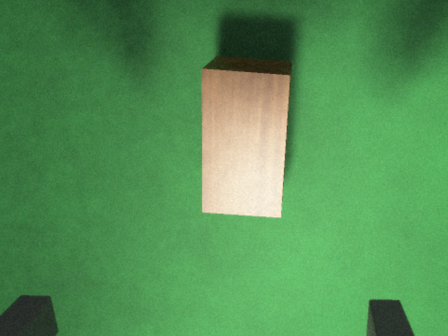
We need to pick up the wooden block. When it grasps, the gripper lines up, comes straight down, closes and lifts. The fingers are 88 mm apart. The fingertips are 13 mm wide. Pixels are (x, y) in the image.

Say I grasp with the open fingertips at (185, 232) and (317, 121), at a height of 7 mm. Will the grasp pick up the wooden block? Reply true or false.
false
